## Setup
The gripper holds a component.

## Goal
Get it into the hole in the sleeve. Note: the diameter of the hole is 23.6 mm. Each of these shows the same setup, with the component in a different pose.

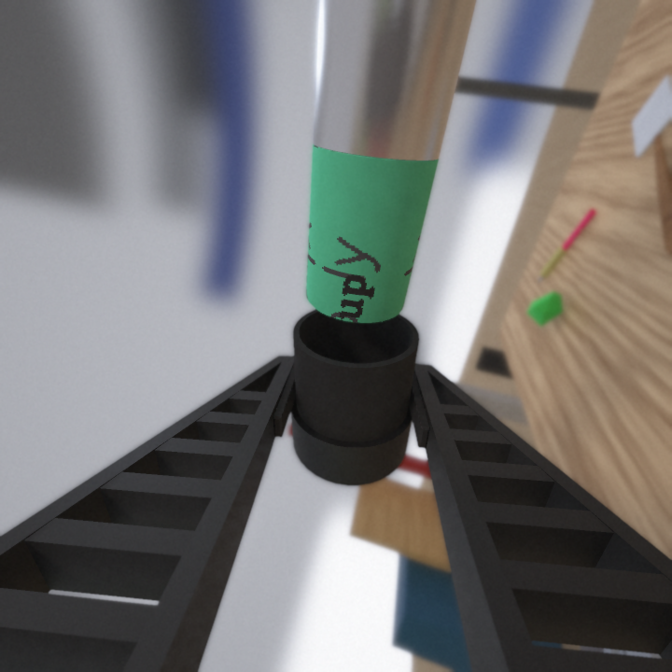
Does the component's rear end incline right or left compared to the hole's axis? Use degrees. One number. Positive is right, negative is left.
4.4

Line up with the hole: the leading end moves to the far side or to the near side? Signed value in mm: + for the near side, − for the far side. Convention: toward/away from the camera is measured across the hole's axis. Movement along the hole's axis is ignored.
5
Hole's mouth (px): x=355, y=330
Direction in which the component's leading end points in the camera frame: [-0.09, 0.82, 0.57]

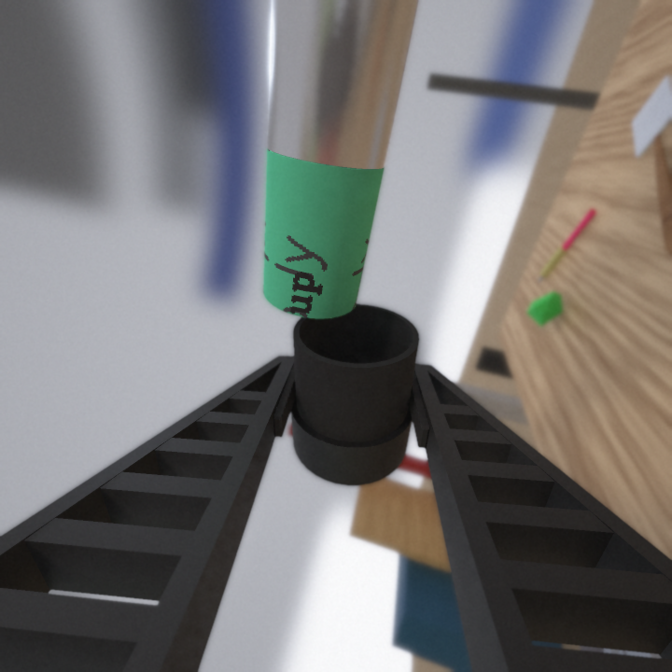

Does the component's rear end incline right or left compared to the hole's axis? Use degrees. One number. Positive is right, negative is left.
7.3

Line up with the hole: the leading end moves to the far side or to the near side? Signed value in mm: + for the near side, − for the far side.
9
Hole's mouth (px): x=355, y=330
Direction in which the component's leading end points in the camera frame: [-0.15, 0.82, 0.56]

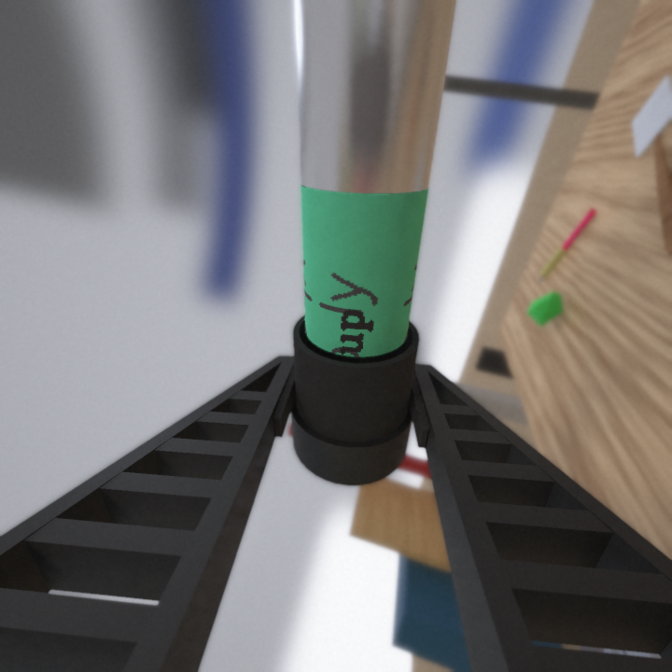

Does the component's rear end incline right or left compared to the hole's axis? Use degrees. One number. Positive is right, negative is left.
0.0

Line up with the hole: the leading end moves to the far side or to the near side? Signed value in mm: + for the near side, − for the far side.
0
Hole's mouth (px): x=355, y=330
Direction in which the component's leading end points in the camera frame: [-0.02, 0.86, 0.52]

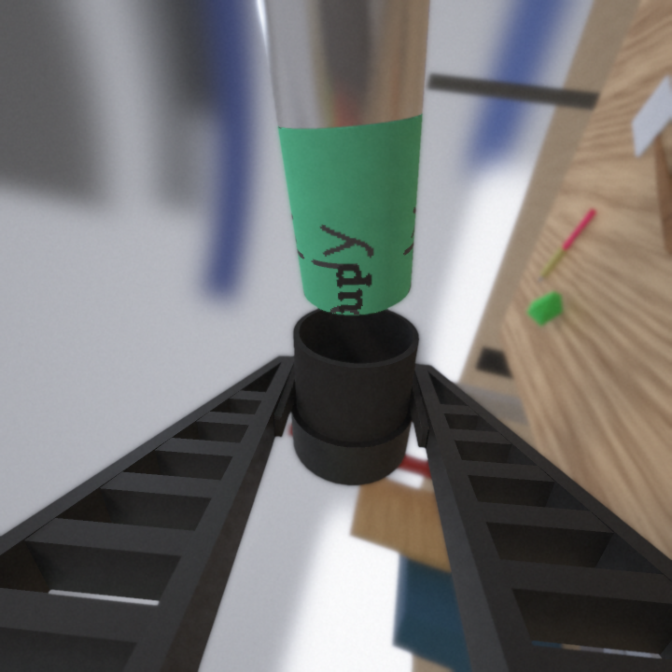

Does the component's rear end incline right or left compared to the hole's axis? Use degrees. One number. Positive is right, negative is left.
-5.0

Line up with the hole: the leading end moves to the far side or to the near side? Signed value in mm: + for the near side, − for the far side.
1
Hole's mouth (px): x=355, y=330
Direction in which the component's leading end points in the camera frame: [0.08, 0.79, 0.61]

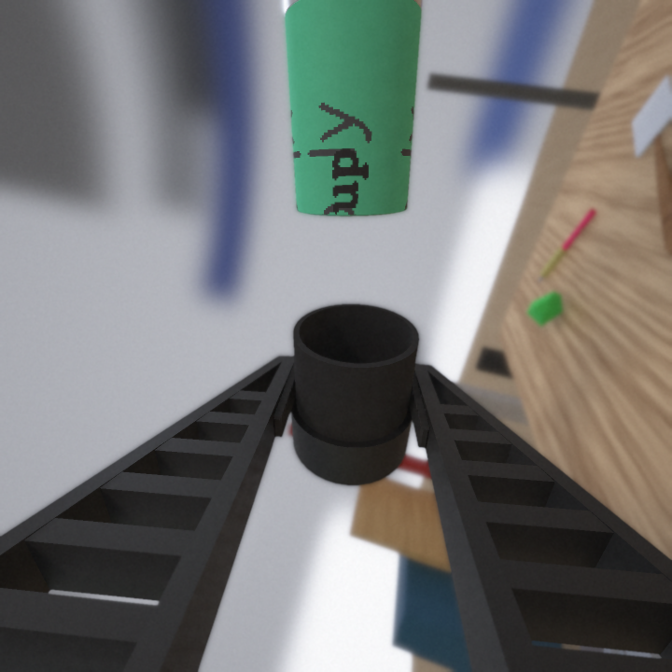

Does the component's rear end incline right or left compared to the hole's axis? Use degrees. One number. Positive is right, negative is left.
-2.2

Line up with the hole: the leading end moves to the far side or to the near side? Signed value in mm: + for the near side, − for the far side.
7
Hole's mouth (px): x=355, y=330
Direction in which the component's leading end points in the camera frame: [0.01, 0.90, 0.44]

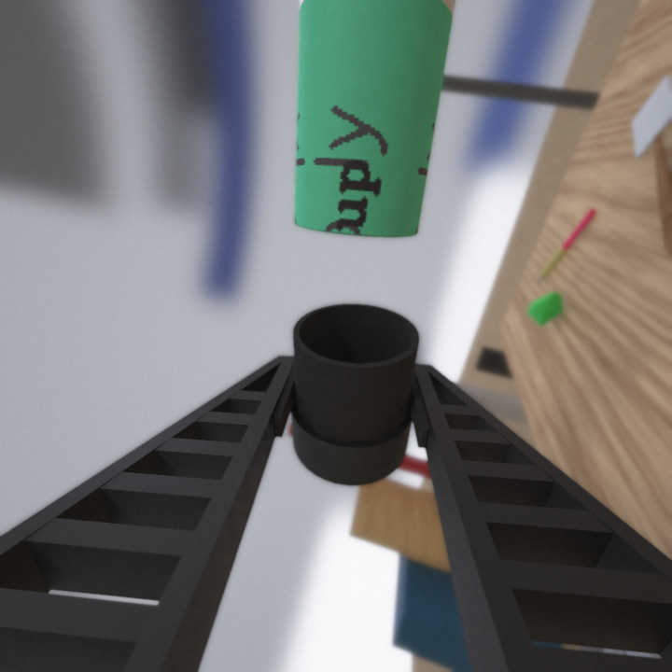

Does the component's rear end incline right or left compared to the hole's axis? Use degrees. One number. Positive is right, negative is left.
2.6

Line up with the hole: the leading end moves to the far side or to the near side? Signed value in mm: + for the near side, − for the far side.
-2
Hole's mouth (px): x=355, y=330
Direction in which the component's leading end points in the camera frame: [-0.07, 0.92, 0.39]

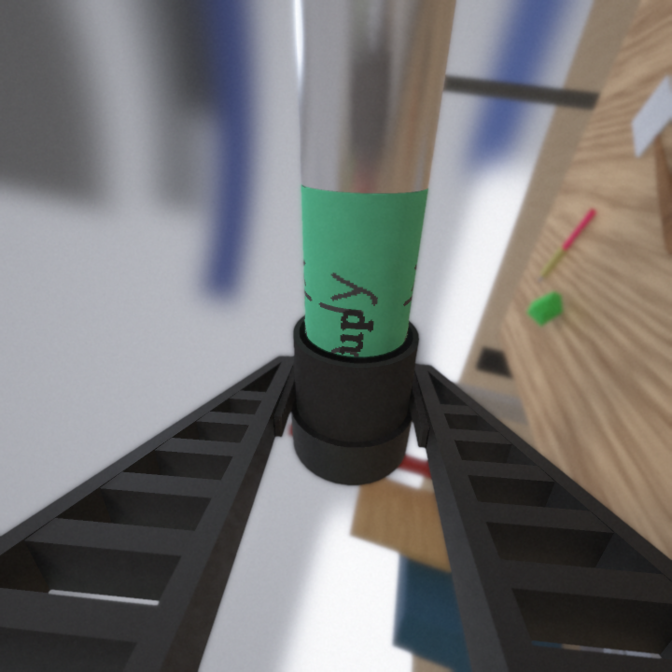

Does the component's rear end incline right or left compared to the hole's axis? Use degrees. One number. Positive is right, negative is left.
0.0

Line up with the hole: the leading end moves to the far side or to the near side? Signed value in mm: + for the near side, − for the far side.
0
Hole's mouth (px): x=355, y=330
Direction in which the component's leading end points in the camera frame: [-0.02, 0.86, 0.52]

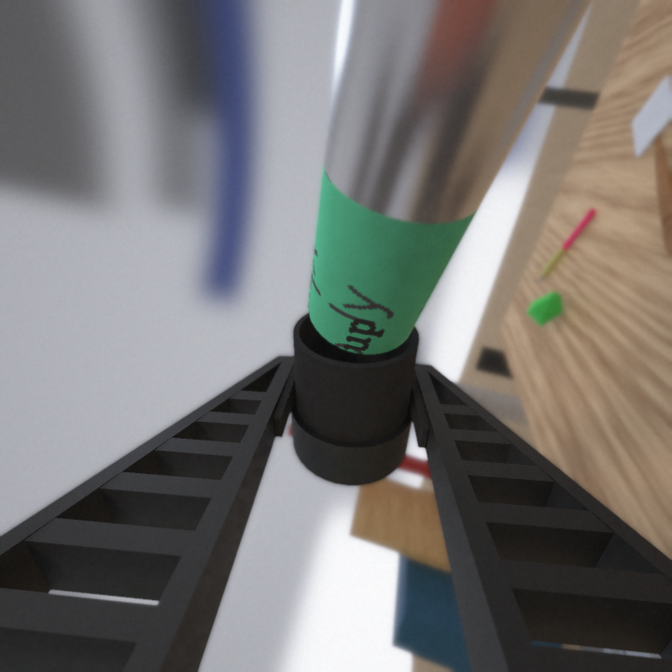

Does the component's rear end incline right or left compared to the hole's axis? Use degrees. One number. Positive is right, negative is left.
8.9

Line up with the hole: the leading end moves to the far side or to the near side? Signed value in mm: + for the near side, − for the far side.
-2
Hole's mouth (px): x=355, y=330
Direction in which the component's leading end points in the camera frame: [-0.14, 0.57, 0.81]
